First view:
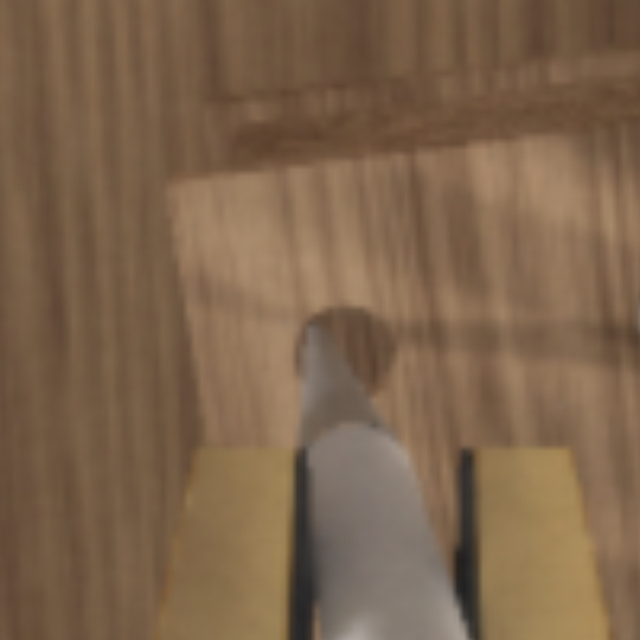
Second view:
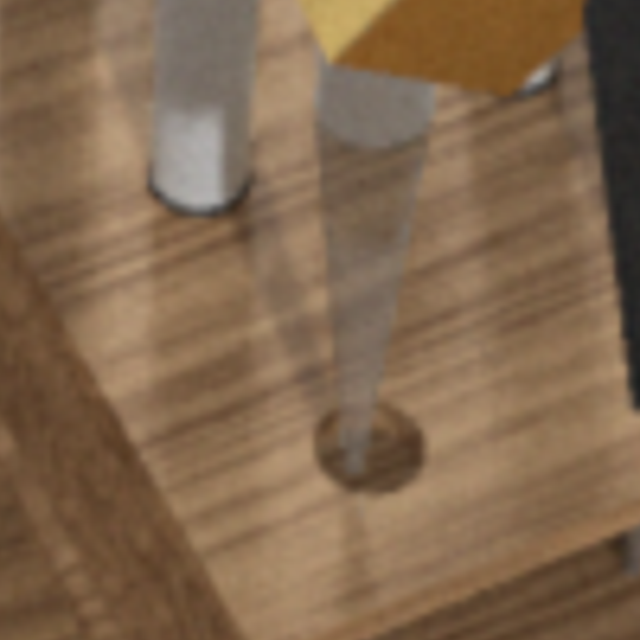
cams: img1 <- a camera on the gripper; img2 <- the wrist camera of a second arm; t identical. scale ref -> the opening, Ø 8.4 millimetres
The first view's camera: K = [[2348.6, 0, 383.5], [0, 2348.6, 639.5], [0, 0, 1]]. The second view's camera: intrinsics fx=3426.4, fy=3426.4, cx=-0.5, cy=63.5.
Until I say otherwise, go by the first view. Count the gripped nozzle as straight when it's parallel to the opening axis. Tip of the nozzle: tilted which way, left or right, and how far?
5° to the left
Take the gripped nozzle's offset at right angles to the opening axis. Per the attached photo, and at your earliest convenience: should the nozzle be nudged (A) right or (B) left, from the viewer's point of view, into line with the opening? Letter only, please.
A
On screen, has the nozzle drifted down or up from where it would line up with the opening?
Up
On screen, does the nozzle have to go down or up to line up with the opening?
Down
